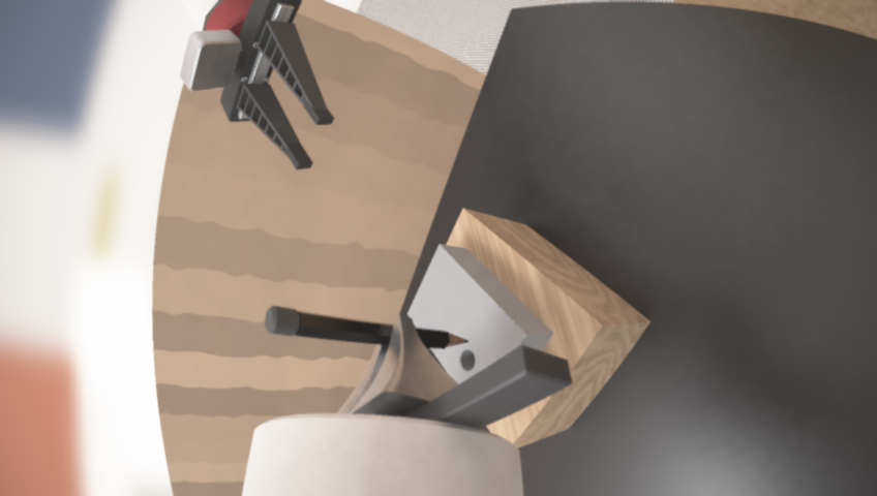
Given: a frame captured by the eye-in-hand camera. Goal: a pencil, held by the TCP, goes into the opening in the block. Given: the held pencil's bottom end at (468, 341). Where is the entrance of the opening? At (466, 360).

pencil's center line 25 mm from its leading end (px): (426, 338)
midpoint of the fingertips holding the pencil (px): (395, 324)
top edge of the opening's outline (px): (466, 349)
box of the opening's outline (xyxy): [459, 349, 474, 370]
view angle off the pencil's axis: 40°
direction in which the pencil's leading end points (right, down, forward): [0.69, 0.23, 0.68]
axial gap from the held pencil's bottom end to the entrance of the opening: 23.0 mm
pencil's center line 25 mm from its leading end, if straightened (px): (420, 342)
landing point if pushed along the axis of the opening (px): (504, 339)

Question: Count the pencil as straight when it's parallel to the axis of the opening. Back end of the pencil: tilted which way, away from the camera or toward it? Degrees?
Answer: Toward the camera, 9°

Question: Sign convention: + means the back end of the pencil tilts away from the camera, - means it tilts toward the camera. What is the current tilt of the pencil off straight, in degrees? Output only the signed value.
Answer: -9

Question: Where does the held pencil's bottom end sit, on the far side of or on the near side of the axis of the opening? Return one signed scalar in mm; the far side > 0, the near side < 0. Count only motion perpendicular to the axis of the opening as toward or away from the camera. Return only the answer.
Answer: -27.3

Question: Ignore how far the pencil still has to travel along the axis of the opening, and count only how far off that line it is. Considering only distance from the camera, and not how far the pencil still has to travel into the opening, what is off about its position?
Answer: It is too close to the camera

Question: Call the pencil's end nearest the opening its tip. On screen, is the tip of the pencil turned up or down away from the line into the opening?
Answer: down

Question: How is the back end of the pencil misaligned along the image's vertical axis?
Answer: Tilted up
